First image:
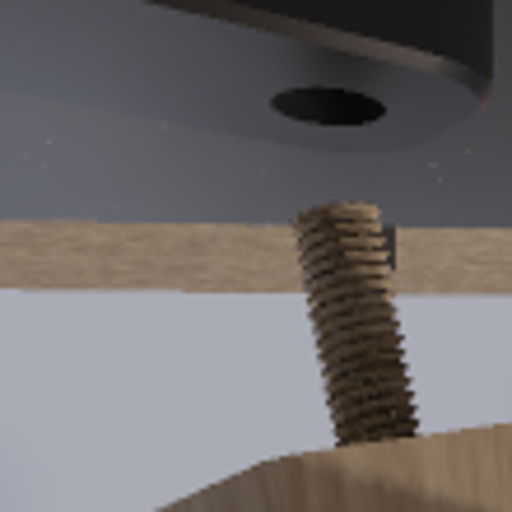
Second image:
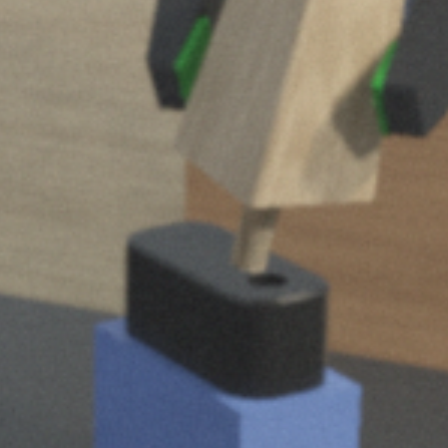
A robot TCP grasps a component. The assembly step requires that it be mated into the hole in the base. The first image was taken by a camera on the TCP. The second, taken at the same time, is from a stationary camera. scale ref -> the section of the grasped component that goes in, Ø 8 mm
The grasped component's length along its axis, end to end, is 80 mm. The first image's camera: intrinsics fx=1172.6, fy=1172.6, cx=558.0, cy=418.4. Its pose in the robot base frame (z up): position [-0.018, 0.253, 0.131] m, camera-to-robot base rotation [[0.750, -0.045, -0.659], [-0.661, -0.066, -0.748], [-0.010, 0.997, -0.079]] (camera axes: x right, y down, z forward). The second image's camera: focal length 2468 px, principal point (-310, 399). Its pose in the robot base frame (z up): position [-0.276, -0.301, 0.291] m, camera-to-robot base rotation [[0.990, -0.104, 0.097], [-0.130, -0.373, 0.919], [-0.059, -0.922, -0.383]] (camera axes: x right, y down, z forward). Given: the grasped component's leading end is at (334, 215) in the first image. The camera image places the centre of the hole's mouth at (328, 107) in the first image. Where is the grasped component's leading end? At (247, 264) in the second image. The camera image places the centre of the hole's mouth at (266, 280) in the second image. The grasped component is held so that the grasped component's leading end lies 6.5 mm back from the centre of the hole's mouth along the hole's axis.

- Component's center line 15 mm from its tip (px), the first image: (366, 379)
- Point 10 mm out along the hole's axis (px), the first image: (325, 228)
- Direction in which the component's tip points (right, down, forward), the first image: [-0.21, -0.97, 0.09]
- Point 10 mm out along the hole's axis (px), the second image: (268, 237)
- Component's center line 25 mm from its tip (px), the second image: (274, 160)
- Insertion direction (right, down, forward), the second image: [0.06, 0.92, 0.38]
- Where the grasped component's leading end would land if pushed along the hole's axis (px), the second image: (246, 292)
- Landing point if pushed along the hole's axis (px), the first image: (336, 142)

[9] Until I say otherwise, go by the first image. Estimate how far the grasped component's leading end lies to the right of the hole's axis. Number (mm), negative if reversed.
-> 0.7

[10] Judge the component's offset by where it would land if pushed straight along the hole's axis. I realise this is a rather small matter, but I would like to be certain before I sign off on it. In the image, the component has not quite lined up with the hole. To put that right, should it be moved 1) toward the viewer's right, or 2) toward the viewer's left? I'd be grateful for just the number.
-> 2

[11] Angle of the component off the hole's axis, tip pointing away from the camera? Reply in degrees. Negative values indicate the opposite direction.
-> 3

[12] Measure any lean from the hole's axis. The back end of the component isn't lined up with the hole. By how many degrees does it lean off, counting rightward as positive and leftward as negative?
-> +12°

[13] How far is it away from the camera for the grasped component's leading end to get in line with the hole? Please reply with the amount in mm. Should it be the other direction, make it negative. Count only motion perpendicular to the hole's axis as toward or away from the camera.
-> -9.2

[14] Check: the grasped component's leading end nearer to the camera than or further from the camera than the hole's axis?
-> Further

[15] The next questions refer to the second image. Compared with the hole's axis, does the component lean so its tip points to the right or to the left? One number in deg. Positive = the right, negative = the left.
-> -12
